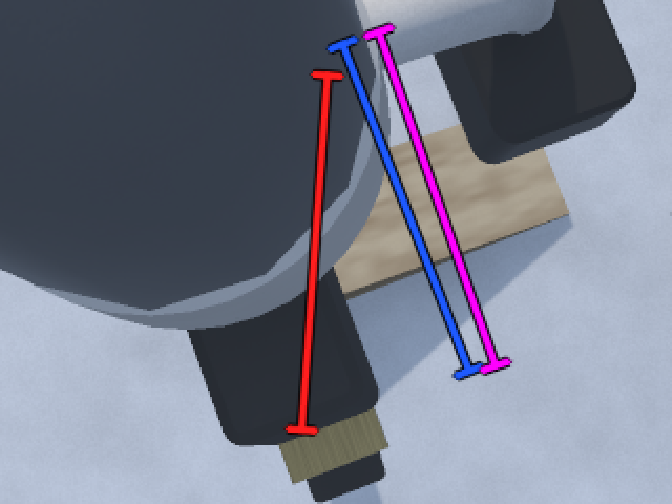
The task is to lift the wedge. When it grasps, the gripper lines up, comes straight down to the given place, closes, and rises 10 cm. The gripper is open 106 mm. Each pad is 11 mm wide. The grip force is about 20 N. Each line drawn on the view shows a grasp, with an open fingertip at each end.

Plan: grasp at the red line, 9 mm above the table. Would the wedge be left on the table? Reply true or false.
true
